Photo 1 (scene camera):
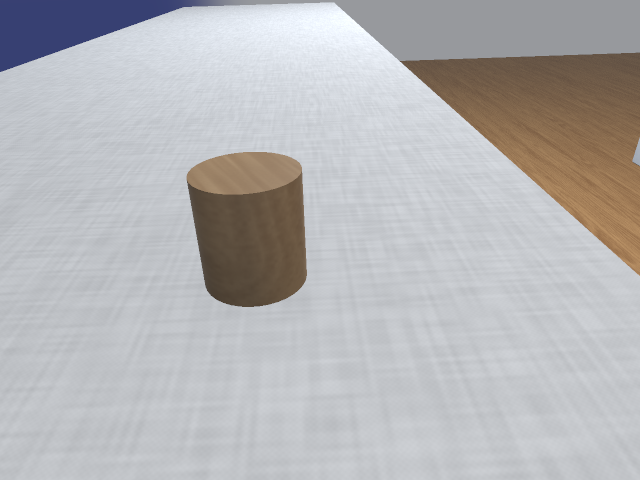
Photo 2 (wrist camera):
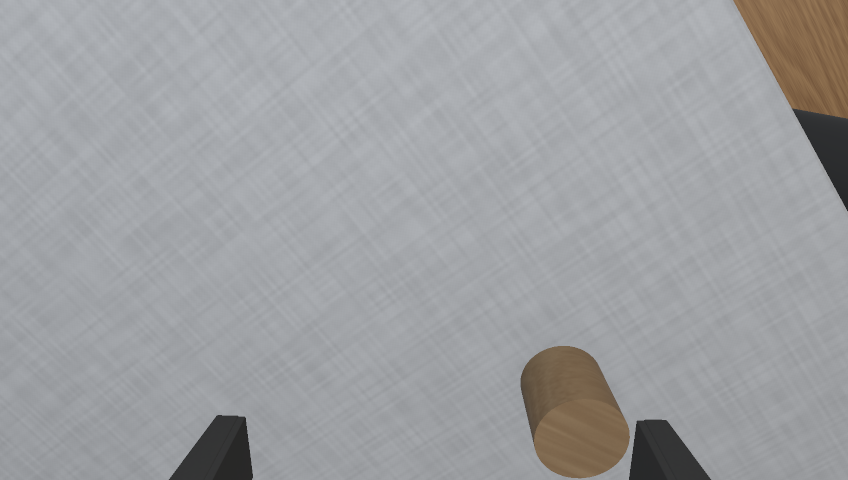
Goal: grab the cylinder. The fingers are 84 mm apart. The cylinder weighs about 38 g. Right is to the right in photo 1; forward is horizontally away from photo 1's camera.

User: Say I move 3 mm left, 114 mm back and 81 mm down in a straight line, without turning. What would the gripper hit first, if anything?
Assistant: Nothing
